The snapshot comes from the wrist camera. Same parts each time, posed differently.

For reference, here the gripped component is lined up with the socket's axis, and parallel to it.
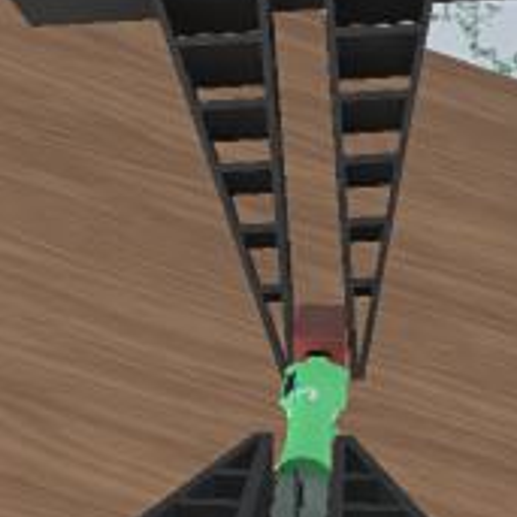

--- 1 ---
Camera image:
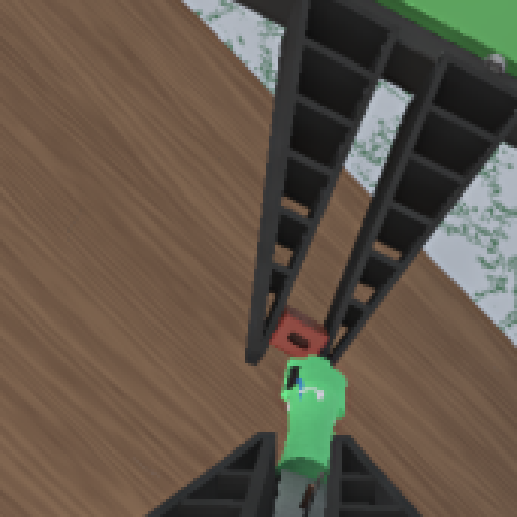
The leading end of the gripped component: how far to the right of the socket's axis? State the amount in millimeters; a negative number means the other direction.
3.1
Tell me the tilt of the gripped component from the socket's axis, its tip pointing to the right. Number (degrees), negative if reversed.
4
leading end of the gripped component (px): (318, 359)
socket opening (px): (299, 340)
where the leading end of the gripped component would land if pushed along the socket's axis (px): (314, 346)

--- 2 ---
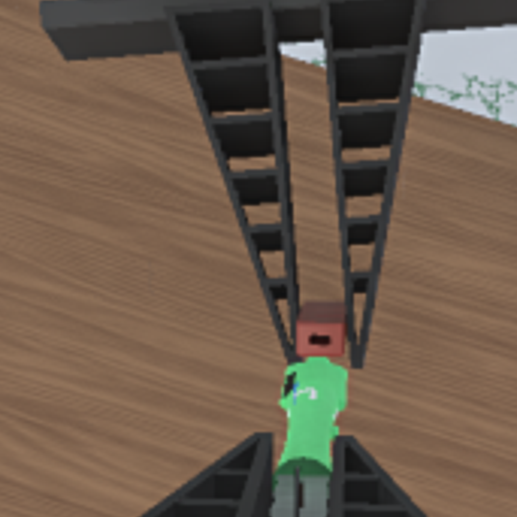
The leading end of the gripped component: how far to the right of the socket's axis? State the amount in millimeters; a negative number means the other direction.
1.3
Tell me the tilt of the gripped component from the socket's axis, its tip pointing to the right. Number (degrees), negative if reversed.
-1
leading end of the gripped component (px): (318, 359)
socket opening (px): (319, 340)
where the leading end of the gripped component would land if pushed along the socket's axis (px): (325, 331)
